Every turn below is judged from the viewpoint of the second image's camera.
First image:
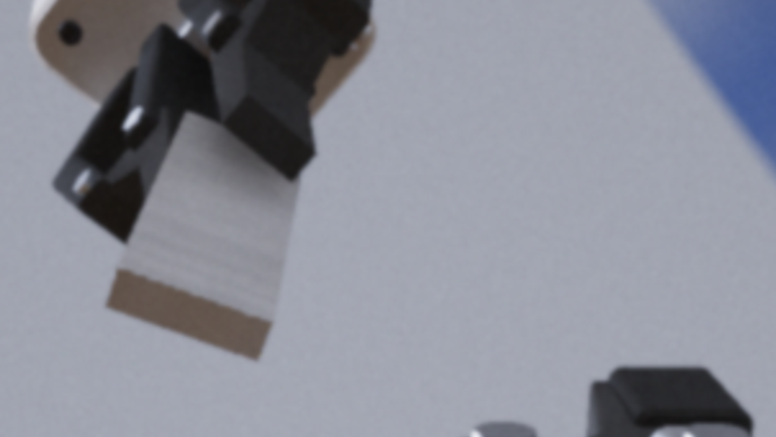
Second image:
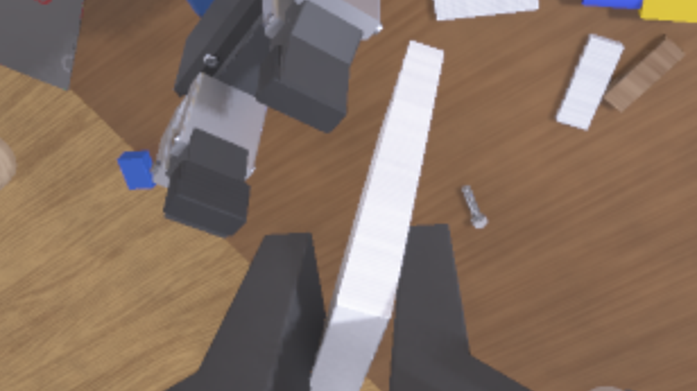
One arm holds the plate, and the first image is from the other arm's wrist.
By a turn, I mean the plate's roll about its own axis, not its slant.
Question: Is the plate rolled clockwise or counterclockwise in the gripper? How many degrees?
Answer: Clockwise, 21 degrees
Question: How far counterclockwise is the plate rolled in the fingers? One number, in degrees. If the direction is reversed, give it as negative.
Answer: -21
